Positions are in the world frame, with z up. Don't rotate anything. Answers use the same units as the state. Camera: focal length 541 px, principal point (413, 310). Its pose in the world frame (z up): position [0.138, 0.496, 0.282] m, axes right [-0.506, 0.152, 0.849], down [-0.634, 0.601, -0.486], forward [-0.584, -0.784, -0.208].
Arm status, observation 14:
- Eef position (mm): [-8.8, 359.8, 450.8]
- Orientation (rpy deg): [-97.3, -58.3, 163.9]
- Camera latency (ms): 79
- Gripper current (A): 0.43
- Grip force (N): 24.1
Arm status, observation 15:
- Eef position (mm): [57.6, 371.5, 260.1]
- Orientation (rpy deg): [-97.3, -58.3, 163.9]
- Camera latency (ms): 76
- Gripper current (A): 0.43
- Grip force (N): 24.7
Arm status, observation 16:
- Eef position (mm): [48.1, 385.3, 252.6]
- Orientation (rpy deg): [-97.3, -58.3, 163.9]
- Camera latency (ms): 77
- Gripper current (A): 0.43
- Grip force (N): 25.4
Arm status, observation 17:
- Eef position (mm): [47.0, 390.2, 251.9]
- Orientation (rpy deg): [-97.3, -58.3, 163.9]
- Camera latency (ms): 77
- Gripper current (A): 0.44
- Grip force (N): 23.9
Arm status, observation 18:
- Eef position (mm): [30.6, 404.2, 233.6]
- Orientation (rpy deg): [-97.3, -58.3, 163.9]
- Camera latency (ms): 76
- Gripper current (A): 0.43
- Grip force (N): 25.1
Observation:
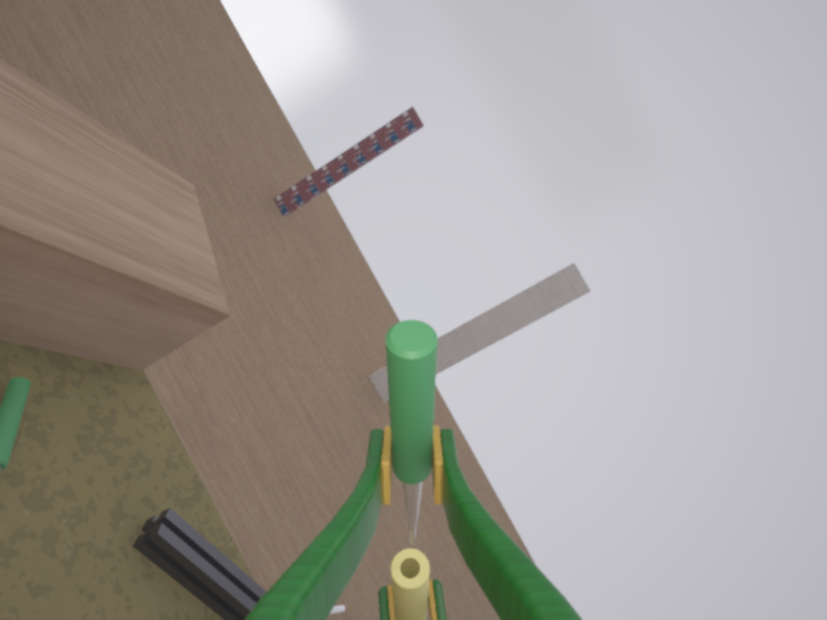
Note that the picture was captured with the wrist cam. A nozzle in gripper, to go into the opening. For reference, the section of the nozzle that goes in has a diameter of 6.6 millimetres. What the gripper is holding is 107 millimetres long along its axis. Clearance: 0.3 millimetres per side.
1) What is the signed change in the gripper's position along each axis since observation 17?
[-16.4, 14.0, -18.3]
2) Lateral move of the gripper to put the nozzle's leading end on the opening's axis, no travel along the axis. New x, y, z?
[30.9, 407.4, 232.2]
